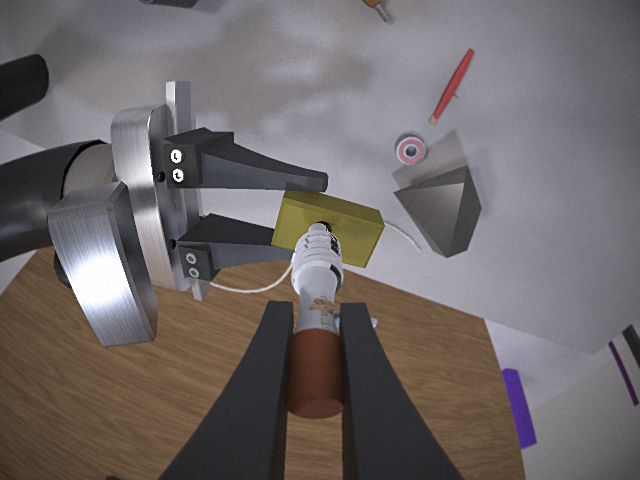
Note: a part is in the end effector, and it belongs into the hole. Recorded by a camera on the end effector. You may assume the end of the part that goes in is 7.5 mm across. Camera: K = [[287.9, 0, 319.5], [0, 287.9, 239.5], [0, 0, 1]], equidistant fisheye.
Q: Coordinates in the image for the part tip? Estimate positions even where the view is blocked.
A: (318, 231)

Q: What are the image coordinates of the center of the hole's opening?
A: (321, 230)

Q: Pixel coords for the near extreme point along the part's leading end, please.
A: (318, 222)

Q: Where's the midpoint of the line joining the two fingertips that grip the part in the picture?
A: (316, 311)

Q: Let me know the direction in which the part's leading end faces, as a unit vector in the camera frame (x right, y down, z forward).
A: [0.01, -0.52, 0.85]

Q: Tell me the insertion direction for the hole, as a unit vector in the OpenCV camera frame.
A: [0.01, -0.52, 0.85]

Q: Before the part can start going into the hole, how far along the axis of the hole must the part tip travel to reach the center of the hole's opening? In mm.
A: 3.1 mm

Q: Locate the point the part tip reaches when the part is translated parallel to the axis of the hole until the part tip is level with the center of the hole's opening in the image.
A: (318, 227)

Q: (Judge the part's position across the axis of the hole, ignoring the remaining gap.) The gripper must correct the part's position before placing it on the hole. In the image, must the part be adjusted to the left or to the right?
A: To the right

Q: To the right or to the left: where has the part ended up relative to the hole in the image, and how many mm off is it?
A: To the left, 1.3 mm

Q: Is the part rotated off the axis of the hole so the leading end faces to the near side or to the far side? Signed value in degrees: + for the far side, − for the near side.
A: 0
